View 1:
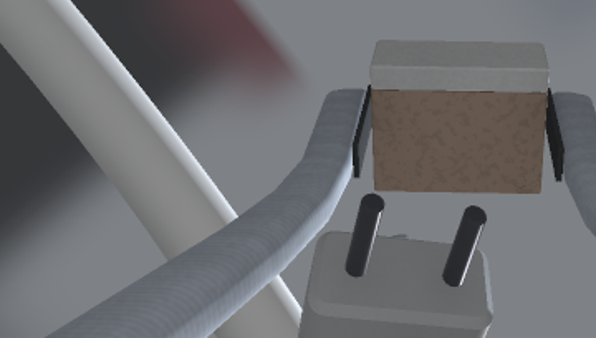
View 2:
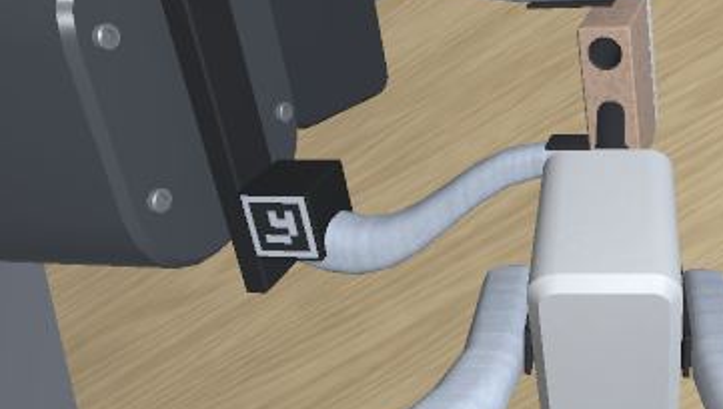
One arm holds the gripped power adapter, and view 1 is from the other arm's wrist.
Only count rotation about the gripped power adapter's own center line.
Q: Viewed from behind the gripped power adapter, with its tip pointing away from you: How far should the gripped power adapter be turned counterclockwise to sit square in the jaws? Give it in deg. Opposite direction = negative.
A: -2
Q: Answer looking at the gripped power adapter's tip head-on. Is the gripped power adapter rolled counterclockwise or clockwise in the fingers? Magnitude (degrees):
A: 2° clockwise
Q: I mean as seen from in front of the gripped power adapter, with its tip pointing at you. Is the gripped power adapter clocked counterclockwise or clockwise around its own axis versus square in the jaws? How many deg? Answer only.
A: 2° clockwise
